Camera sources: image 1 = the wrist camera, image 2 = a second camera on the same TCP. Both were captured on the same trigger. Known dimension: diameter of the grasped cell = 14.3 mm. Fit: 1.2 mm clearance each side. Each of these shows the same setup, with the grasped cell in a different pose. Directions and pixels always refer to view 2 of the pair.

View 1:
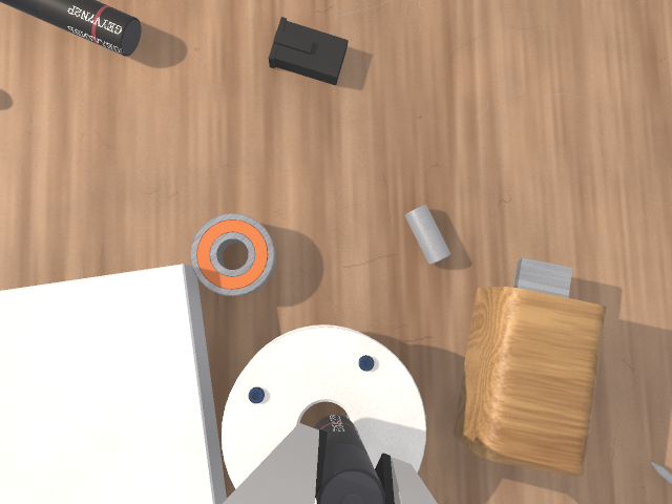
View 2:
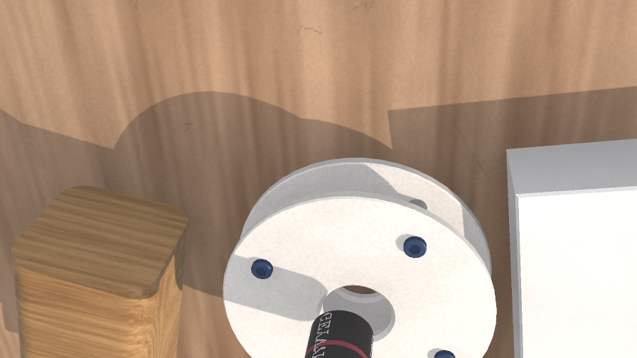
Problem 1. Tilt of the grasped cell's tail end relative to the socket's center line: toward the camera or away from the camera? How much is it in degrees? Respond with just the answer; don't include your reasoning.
0°
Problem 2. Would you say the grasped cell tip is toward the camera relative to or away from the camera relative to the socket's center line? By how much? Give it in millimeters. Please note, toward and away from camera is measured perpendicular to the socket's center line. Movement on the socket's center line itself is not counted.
Toward, 0.7 mm
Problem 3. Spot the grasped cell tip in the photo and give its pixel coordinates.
(342, 333)

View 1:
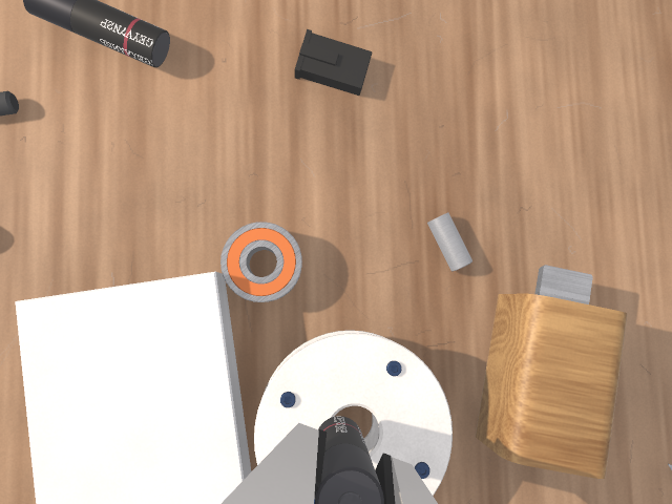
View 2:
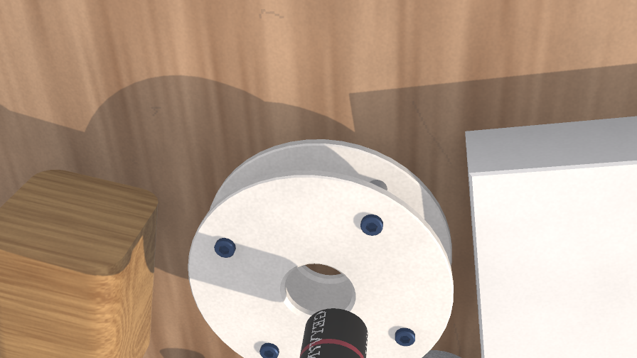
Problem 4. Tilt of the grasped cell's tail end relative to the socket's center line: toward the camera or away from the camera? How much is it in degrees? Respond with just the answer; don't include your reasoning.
0°
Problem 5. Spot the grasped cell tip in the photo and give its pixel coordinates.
(336, 330)

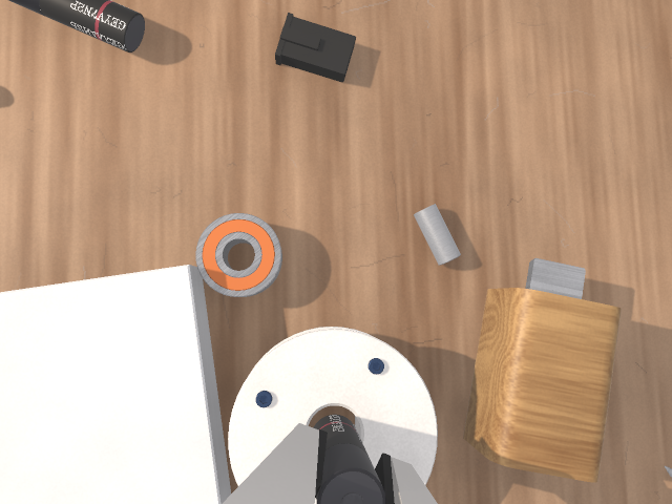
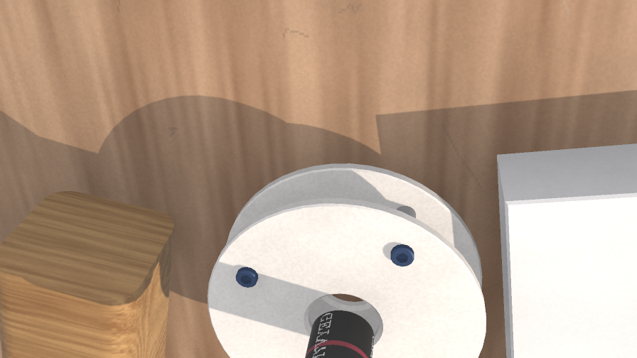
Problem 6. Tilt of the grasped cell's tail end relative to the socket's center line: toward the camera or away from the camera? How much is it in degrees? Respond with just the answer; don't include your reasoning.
0°
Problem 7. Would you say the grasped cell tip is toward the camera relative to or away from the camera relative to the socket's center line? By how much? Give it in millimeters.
Toward, 0.5 mm
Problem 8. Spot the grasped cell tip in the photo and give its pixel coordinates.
(342, 333)

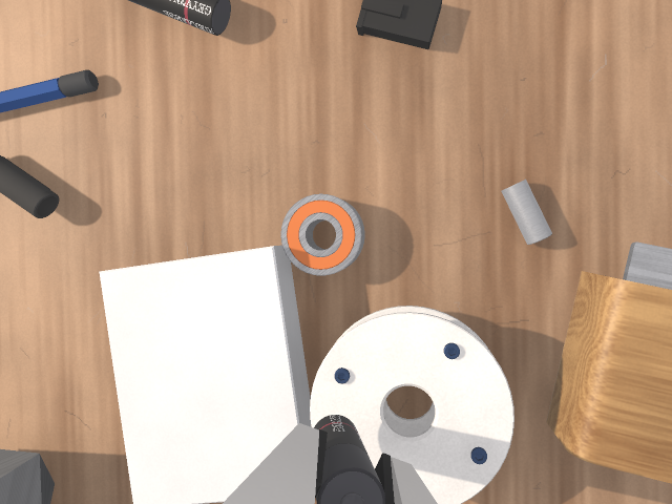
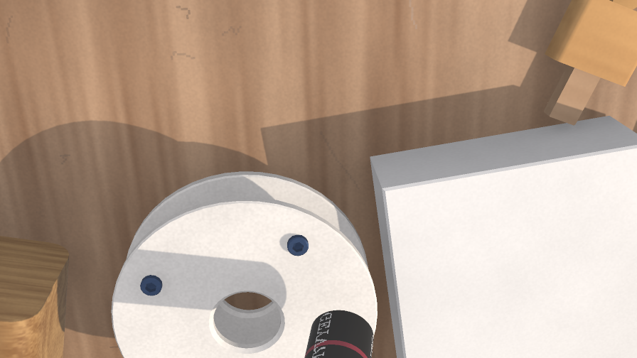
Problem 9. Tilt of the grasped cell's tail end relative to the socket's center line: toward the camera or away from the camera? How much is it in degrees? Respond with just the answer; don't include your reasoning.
Away, 7°
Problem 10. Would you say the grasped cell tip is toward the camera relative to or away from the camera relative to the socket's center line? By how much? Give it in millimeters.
Toward, 4.2 mm
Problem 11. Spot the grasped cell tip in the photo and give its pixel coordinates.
(342, 333)

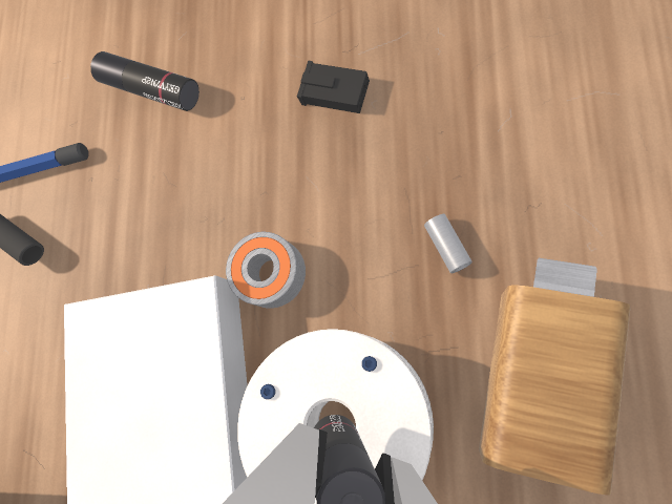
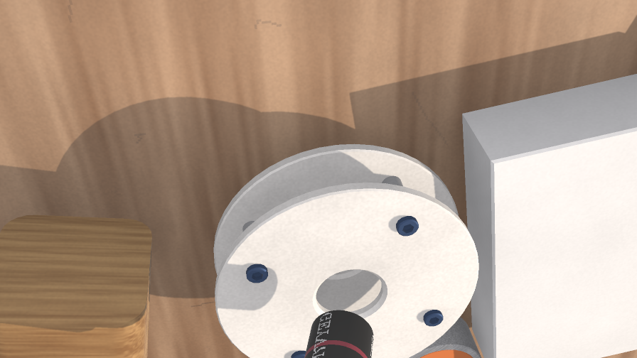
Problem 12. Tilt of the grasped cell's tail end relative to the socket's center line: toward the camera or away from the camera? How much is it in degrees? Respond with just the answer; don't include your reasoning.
Toward, 9°
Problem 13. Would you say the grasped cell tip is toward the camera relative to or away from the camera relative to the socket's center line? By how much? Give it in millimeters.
Toward, 2.2 mm
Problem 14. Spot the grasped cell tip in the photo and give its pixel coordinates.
(342, 333)

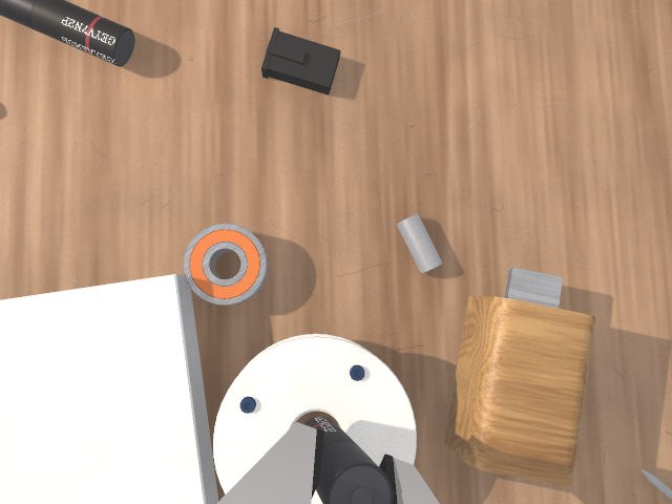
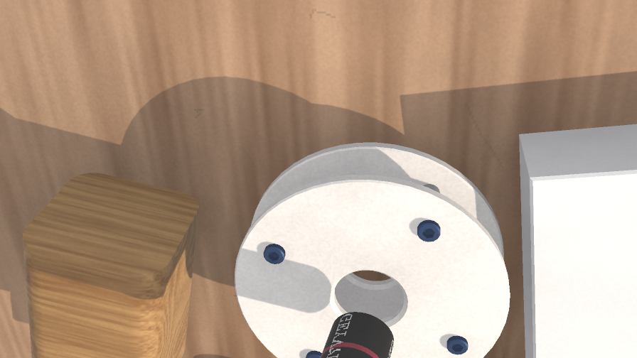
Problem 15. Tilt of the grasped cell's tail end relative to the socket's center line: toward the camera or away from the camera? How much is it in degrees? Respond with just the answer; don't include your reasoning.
Away, 2°
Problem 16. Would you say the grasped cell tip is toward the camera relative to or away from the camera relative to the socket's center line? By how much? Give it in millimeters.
Away, 1.8 mm
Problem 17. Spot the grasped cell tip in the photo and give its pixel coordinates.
(362, 334)
